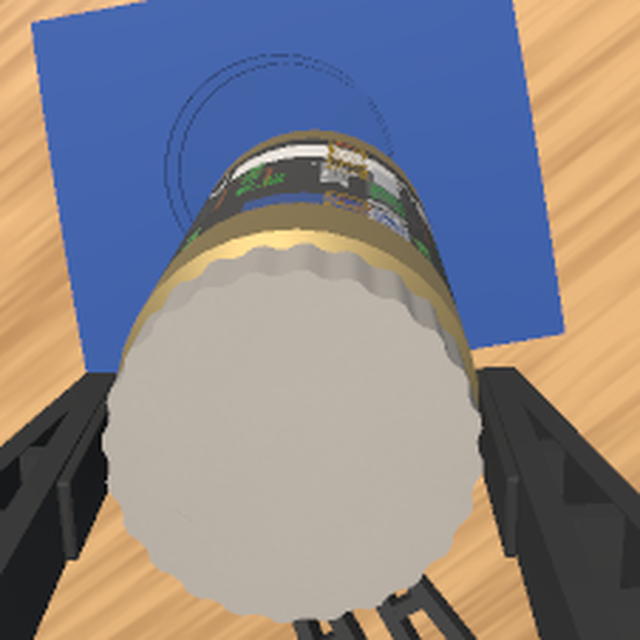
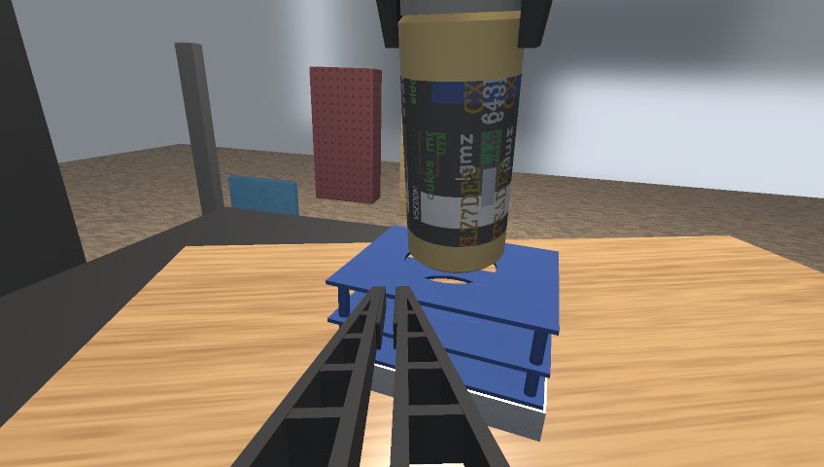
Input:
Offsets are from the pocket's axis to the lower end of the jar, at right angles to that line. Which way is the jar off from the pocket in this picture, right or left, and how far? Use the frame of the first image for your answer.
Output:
Right, 7.3 mm

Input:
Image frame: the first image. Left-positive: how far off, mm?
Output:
-7.3 mm

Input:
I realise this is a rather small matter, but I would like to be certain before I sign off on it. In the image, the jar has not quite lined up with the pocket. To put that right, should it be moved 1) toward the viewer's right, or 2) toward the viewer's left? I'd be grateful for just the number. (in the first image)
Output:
2

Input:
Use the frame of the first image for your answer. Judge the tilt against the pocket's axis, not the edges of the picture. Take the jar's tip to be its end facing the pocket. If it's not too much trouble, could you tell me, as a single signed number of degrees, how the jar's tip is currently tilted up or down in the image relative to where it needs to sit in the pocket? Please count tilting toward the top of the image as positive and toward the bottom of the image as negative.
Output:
+10°

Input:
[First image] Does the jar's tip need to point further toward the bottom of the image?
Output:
Yes

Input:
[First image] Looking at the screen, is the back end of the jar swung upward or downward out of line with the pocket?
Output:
downward

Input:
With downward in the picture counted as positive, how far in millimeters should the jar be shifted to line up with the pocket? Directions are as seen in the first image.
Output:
-13.2 mm

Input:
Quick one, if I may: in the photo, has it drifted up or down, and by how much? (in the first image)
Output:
Down, 13.2 mm
